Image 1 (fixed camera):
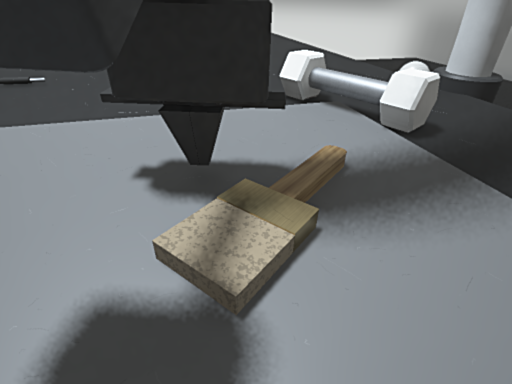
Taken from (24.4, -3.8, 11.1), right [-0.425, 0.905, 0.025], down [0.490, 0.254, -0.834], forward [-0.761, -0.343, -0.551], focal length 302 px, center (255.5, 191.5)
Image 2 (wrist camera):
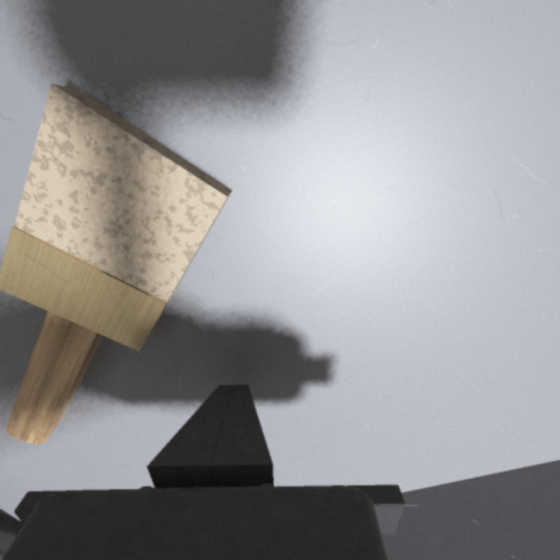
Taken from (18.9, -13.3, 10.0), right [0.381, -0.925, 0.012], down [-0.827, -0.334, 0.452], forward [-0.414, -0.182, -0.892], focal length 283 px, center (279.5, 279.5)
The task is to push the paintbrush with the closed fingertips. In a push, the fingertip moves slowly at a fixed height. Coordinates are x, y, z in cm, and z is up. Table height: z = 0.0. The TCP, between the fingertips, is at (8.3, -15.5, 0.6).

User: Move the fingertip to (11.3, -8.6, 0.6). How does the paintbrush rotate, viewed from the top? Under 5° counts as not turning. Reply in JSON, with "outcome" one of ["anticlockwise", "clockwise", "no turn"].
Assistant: {"outcome": "no turn"}
